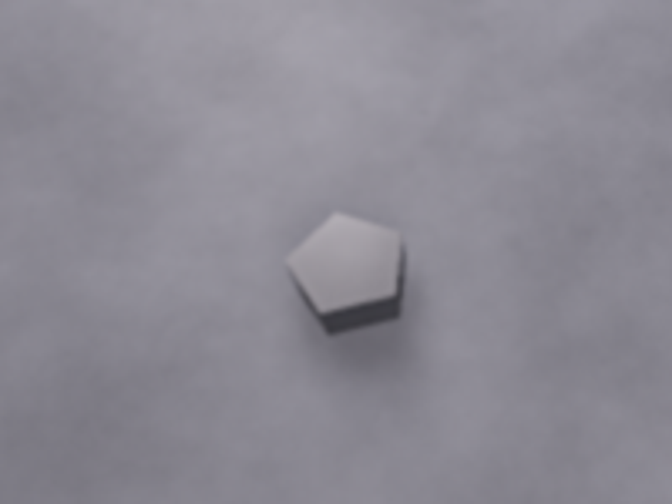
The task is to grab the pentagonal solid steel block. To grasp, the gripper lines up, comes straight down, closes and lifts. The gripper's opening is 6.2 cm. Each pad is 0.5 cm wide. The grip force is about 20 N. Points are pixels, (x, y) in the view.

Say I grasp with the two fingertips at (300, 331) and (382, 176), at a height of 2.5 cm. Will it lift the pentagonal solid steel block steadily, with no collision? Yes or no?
No
